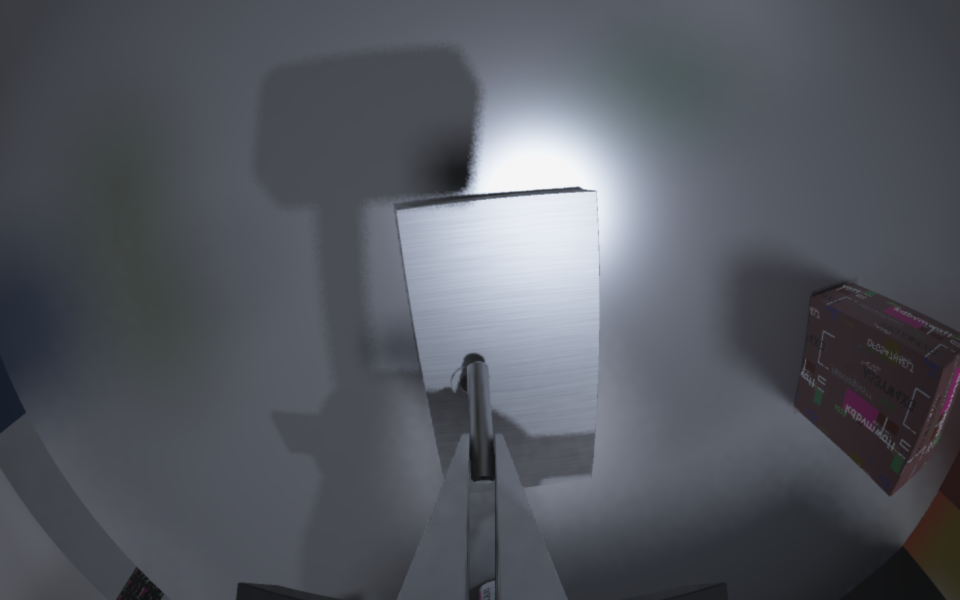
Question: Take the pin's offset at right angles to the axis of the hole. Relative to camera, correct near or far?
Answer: Far

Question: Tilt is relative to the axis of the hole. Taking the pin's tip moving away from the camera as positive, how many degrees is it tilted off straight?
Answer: -34°

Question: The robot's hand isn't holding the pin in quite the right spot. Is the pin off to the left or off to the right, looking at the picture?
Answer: It's off to the right.
